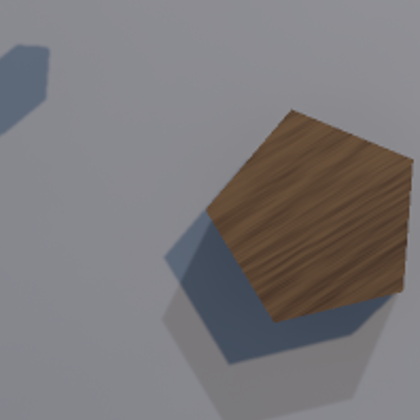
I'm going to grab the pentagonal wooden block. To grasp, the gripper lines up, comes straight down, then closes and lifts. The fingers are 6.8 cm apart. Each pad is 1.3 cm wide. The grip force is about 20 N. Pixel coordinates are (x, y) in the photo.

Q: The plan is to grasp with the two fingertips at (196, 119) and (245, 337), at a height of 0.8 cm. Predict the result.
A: It slips out as the fingers close.
